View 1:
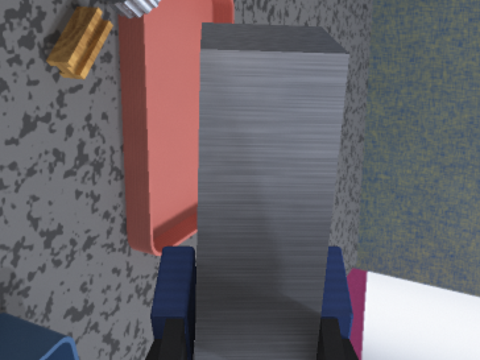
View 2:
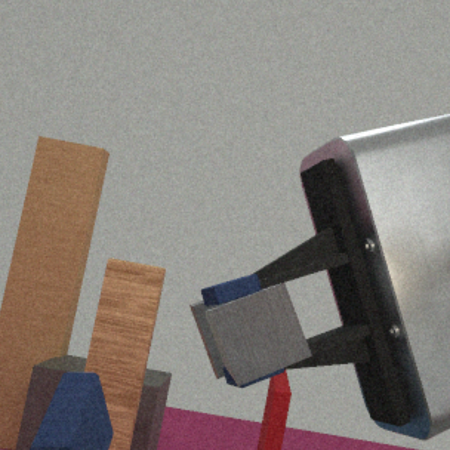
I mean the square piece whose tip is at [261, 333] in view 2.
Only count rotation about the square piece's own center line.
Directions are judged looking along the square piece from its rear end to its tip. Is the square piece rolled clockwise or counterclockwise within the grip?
clockwise
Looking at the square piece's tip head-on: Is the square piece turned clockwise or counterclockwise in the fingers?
counterclockwise
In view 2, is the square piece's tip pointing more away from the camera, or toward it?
toward
